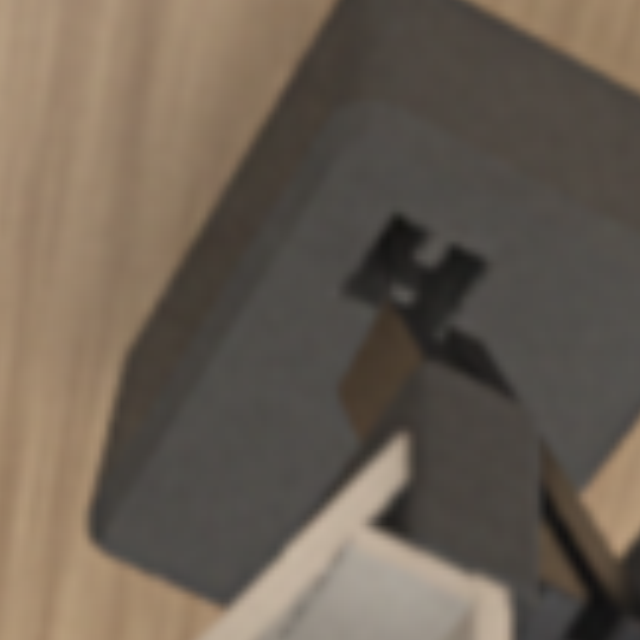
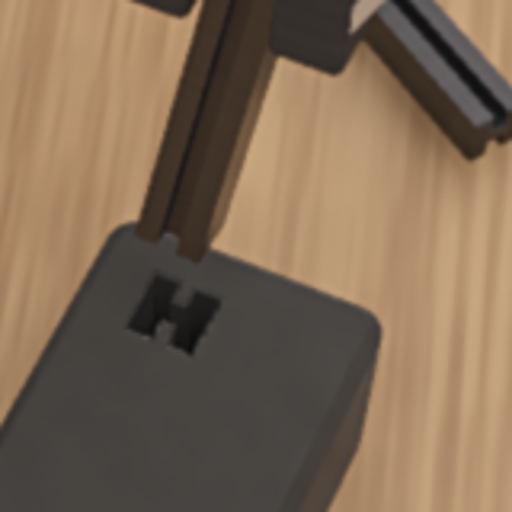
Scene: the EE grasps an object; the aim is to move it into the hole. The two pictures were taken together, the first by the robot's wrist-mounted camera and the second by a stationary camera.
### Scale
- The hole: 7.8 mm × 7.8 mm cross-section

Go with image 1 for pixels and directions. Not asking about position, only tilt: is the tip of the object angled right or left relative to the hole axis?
left

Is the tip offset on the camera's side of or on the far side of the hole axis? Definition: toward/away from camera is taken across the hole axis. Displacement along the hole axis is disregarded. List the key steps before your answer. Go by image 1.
Image 1: tip at (408, 363), hole at (414, 279)
Image 2: tip at (178, 232), hole at (173, 312)
Let g be the gap along the axis, d the offset away from image 1's camera, and s the offset to the right in image 1
s ≈ 0.0 mm
In image 1 it looks 5.7 mm out along the axis: 0.53 g + 0.85 d = 5.7
In image 2 it looks 8.3 mm out along the axis: 0.54 g - 0.84 d + 0.07 s = 8.3
Solving: g = 13.1 mm, d = -1.5 mm
=> camera's side

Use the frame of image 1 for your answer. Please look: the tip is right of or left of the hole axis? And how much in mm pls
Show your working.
Tip at (408, 363), hole at (414, 279)
Gap along the axis ≈ 13.1 mm
Pushed straight in, it lands at (416, 261)
Its miss has a component of 0.5 px right
Scale that way ≈ 13.89 px/mm
Offset = 0.5 / 13.89 = 0.0 mm
=> 0.0 mm

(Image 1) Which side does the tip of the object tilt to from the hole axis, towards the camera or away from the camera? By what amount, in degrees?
15 degrees away
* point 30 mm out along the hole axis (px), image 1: (394, 535)
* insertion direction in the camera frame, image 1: [0.04, -0.62, 0.78]
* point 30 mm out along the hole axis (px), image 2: (185, 148)
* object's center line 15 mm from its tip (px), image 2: (212, 121)
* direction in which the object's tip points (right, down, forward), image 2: [-0.18, 0.75, 0.64]
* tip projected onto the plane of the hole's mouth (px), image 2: (173, 300)
